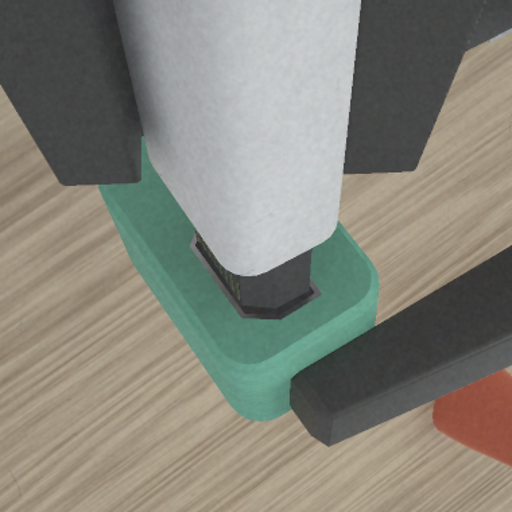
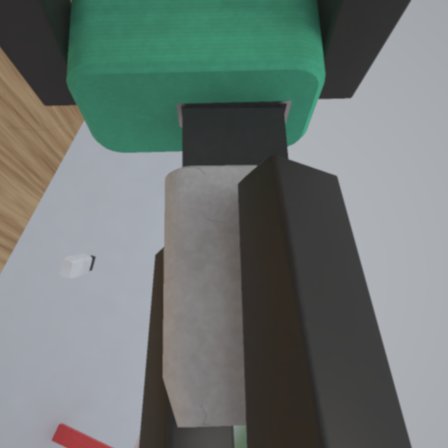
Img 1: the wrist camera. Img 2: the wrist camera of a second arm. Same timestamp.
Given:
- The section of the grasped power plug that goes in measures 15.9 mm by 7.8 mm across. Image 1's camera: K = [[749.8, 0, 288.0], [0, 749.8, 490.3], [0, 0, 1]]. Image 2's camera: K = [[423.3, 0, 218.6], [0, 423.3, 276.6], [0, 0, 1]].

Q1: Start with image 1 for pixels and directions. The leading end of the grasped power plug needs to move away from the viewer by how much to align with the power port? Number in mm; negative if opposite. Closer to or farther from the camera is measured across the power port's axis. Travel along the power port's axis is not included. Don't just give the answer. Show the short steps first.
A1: Image 1: tip at (247, 258), power port at (248, 261)
Image 2: tip at (231, 123), power port at (233, 120)
Let g be the gap along the axis, d the offset away from image 1's camera, and s the offset to the right in image 1
s ≈ -0.1 mm
In image 1 it looks 0.4 mm out along the axis: 0.55 g + 0.84 d = 0.4
In image 2 it looks 0.4 mm out along the axis: 0.83 g - 0.25 d - 0.5 s = 0.4
Solving: g = 0.5 mm, d = 0.2 mm
=> -0.2

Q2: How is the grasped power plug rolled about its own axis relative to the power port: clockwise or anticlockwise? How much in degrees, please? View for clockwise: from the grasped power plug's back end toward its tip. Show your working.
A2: Across its tip, its midline runs from (219, 272) to (274, 243)
Matched to the power port, that would run from (219, 273) to (274, 243)
So it's rolled about 1° clockwise
=> 1° clockwise

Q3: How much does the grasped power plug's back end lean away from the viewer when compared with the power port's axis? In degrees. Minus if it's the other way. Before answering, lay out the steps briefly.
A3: Tip at (247, 258)
30 mm back along its center line: (231, 40)
If it were straight, that would be at (208, 53)
The difference has a component of 9.3 px away from the viewer
At about 9.51 px/mm, that's 9.3 / 9.51 = 1.0 mm
Its back end leans asin(1.0 / 30) = 2° that way, so its tip points toward the viewer
=> 2

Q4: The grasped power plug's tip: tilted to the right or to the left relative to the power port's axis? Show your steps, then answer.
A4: Tip at (247, 258)
30 mm back along its center line: (231, 40)
If it were straight, that would be at (208, 53)
The difference has a component of 24.2 px to the right
At about 11.94 px/mm, that's 24.2 / 11.94 = 2.0 mm
Its back end leans asin(2.0 / 30) = 4° that way, so its tip points to the left
=> left

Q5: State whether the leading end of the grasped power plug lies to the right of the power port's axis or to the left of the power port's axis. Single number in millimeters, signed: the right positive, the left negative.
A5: -0.1
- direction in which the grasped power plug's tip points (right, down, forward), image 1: [-0.01, 0.31, 0.95]
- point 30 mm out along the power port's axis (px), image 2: (241, 299)
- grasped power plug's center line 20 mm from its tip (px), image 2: (236, 234)
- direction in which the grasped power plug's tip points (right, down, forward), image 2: [-0.03, -0.95, 0.31]
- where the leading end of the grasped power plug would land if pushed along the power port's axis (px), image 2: (231, 120)
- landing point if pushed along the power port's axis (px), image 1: (247, 260)

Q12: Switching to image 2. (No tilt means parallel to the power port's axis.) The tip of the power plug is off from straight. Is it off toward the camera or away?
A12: away

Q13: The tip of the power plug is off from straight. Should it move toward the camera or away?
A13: toward
